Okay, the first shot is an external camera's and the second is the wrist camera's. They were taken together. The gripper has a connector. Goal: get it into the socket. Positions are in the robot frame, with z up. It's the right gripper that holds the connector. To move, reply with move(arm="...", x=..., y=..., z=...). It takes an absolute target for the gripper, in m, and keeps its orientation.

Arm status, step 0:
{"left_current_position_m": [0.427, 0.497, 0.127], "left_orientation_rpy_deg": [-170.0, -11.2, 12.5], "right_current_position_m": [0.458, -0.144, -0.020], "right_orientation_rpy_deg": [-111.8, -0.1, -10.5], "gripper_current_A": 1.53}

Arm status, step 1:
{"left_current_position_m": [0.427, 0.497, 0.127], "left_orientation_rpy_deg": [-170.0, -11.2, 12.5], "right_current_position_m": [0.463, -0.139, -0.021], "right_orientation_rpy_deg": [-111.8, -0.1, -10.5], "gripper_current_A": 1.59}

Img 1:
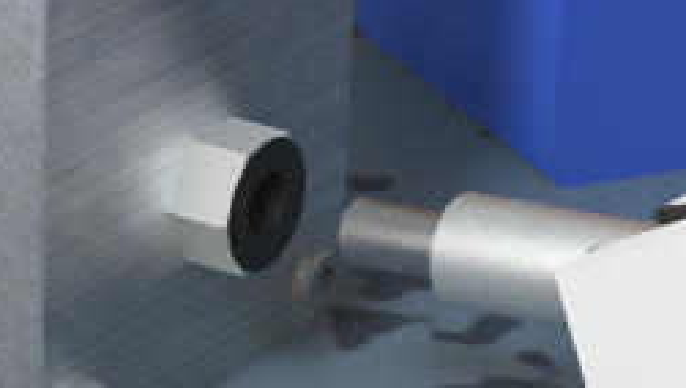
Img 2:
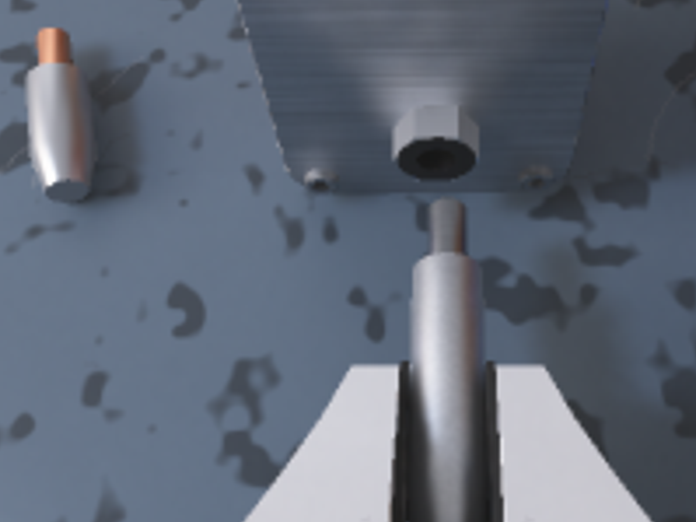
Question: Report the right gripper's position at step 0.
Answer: [0.458, -0.144, -0.020]

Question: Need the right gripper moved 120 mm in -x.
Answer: move(arm="right", x=0.343, y=-0.139, z=-0.021)
